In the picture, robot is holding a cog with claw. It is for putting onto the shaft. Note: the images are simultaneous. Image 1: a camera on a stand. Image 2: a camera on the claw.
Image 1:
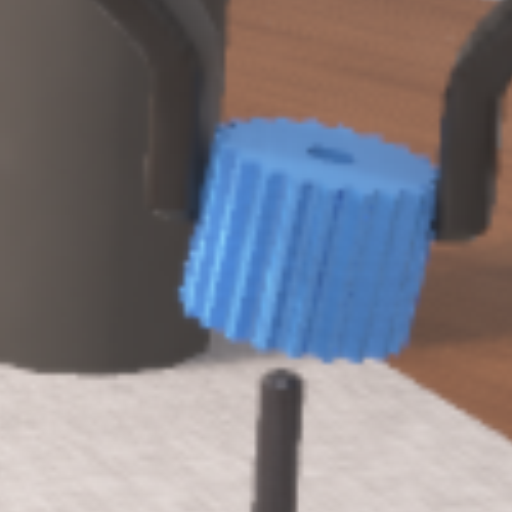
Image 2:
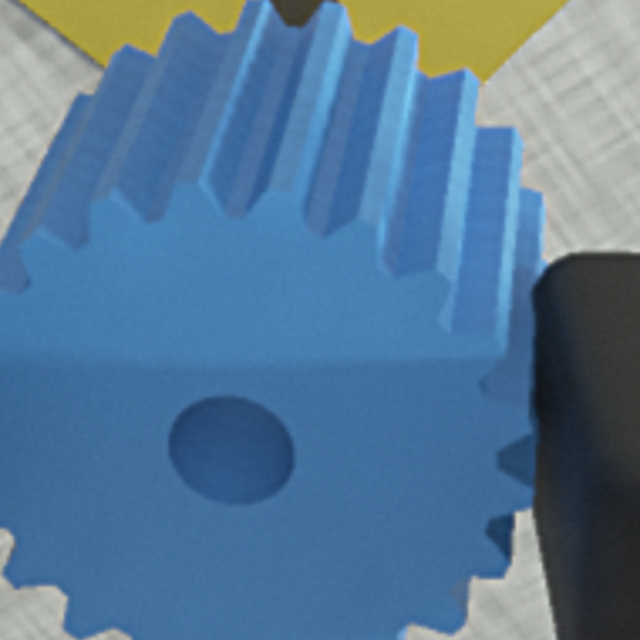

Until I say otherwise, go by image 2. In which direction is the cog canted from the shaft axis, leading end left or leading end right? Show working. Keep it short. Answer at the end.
Leading end at (291, 230)
20 mm back along its center line: (236, 434)
If it were straight, that would be at (298, 437)
The difference has a component of 62.6 px left
At about 20.56 px/mm, that's 62.6 / 20.56 = 3.0 mm
Its tail end leans asin(3.0 / 20) = 9° that way, so its leading end points right
Answer: Right
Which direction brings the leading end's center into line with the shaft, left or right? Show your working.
Leading end at (291, 230), shaft at (313, 240)
Gap along the axis ≈ 9.1 mm
Pushed straight on, it lands at (288, 155)
Its miss has a component of 21.3 px left
Scale that way ≈ 16.33 px/mm
Offset = 21.3 / 16.33 = 1.3 mm
Answer: Right
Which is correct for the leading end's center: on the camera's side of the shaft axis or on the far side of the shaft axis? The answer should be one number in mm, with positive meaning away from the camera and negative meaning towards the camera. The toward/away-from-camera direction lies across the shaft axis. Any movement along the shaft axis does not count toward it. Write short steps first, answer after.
Image 2: leading end at (291, 230), shaft at (313, 240)
Image 1: leading end at (293, 319), shaft at (282, 374)
Let g be the gap along the axis, d the offset away from image 2's camera, and s the offset to the right in image 2
s ≈ -1.3 mm
In image 2 it looks -0.6 mm out along the axis: 0.5 g + 0.87 d + 0.01 s = -0.6
In image 1 it looks 6.8 mm out along the axis: 0.95 g + 0.31 d + 0.02 s = 6.8
Solving: g = 9.1 mm, d = -5.9 mm
Answer: -5.9
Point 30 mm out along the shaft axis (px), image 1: (297, 143)
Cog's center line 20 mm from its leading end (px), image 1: (328, 166)
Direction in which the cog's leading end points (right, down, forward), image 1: [-0.17, 0.86, 0.47]
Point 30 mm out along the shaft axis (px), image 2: (330, 548)
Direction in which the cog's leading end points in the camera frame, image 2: [0.15, -0.34, 0.93]
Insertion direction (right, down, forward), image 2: [0.00, -0.35, 0.94]
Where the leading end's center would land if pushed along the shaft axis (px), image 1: (288, 389)
